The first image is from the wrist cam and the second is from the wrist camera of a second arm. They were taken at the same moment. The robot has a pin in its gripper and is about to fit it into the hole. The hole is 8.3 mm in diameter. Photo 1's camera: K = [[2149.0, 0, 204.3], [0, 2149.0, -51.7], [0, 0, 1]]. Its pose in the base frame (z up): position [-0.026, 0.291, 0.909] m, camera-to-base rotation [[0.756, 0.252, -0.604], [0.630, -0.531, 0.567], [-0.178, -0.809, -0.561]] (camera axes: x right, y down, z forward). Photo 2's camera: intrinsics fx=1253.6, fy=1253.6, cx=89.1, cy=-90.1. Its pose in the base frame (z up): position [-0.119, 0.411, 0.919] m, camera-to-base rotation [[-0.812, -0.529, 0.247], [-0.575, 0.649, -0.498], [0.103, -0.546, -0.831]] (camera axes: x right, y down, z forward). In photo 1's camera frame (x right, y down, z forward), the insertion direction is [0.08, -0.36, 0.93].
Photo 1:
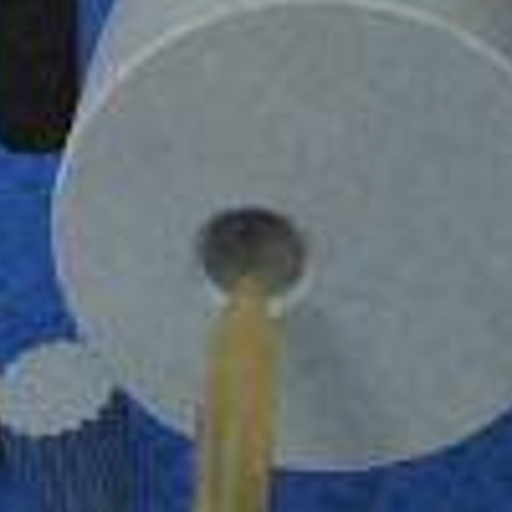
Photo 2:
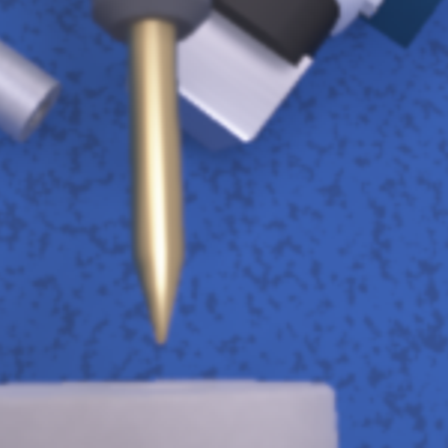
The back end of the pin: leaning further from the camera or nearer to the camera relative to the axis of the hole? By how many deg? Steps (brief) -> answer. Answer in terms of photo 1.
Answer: If it were straight, the pin would be seen about 30° from end-on
It's seen about 39° from end-on
Its back end leans 39 - 30 = 9° further from the camera, so its tip points nearer to the camera
Answer: 9 degrees further
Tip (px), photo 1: [250, 270]
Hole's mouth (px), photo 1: [253, 262]
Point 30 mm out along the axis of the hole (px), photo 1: [227, 489]
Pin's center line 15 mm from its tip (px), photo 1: [237, 405]
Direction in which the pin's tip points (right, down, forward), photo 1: [0.08, -0.51, 0.86]
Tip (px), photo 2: [160, 342]
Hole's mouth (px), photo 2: [162, 386]
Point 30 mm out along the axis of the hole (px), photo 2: [152, 81]
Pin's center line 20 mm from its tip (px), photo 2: [154, 143]
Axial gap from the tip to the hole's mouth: 4.1 mm
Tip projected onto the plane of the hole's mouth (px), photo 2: [162, 387]
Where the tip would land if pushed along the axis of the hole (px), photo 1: [253, 244]
